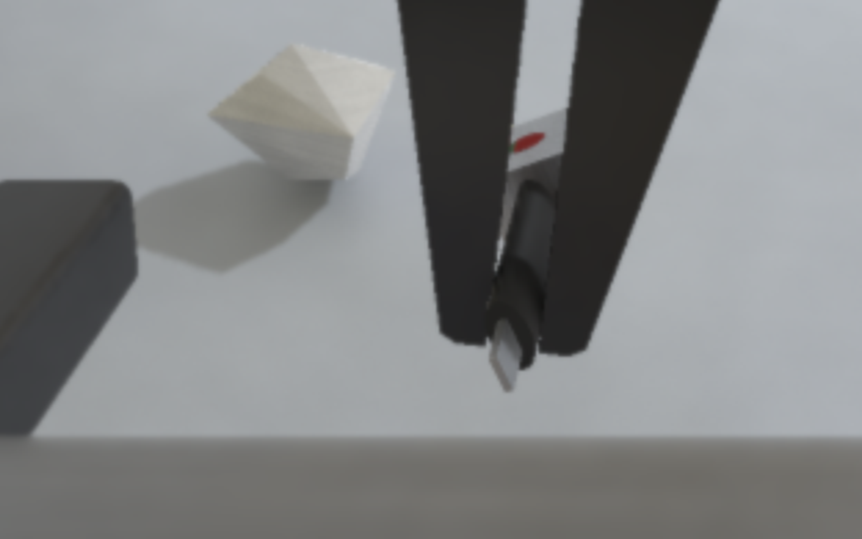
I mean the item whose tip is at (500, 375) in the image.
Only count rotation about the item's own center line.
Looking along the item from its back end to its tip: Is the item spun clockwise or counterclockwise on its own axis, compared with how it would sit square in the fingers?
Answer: clockwise

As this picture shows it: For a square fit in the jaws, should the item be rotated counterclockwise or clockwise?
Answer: clockwise

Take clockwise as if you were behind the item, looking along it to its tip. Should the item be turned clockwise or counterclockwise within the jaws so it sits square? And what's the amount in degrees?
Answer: counterclockwise, 30 degrees

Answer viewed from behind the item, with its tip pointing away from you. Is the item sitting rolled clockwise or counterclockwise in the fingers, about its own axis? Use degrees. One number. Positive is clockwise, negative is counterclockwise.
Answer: 30
